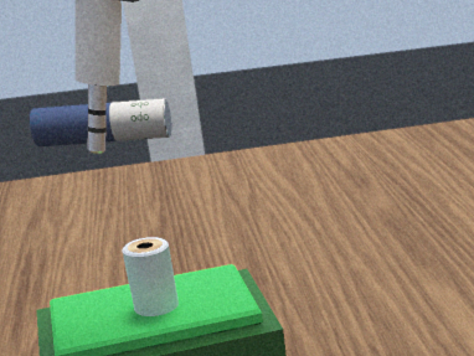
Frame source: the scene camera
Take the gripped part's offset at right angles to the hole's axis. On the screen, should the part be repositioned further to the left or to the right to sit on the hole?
It should be repositioned further to the right.
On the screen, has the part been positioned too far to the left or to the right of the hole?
It has been positioned too far to the left.
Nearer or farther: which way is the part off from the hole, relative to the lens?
Nearer
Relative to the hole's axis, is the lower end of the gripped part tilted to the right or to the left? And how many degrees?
12° left
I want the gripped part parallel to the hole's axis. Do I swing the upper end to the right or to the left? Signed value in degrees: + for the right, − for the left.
-12
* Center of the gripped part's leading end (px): (96, 151)
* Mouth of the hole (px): (145, 245)
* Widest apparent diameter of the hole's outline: 17 px
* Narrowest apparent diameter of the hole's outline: 6 px
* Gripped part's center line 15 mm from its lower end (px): (97, 76)
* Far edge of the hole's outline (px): (144, 242)
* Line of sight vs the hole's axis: 68°
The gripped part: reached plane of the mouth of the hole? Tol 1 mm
No
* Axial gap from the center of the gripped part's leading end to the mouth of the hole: 0.0234 m
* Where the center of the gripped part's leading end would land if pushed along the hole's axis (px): (118, 257)
